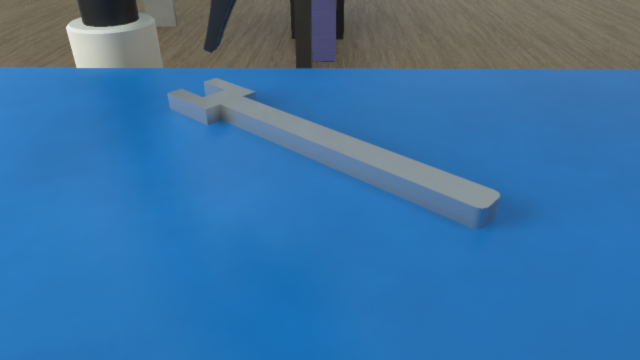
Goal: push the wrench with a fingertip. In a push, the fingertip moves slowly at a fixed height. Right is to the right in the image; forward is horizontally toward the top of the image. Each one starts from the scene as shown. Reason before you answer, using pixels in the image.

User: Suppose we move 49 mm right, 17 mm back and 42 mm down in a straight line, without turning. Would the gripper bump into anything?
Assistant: Path of the gripper's tip: (211, 48) to (298, 127)
Height above the table: 63 mm to 21 mm
Nothing is in the way.
Answer: No

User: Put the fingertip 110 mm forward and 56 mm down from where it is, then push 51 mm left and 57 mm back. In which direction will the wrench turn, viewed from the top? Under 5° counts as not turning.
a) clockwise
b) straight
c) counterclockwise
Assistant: Center of mass: (295, 133)
Path: (244, 79) to (163, 106)
Looking along the push, its line passes 103 mm right of the center of mass.
Pushing on the right turns it counterclockwise.
Answer: c

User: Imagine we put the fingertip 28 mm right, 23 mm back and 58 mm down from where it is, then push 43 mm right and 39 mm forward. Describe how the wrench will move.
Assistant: Center of mass: (295, 133)
Path: (263, 157) to (334, 128)
Looking along the push, its line passes 10 mm right of the center of mass.
Pushing on the right turns it counterclockwise.
Answer: It slides, and turns counterclockwise by about 20° (seen from above).

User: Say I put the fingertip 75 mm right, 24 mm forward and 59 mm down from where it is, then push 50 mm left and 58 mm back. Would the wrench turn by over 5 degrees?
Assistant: Center of mass: (295, 133)
Path: (339, 125) to (255, 168)
Looking along the push, its line passes 11 mm left of the center of mass.
Pushing on the left turns it clockwise.
Answer: Yes.

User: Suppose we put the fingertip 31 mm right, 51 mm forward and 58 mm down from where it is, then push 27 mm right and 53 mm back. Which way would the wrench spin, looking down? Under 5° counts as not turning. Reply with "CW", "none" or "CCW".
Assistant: Center of mass: (295, 133)
Path: (278, 107) to (314, 139)
Looking along the push, its line passes 7 mm left of the center of mass.
The fingertip meets that side 69° from head-on, so it slides along it, and the force ends up near the center of mass.
Answer: none
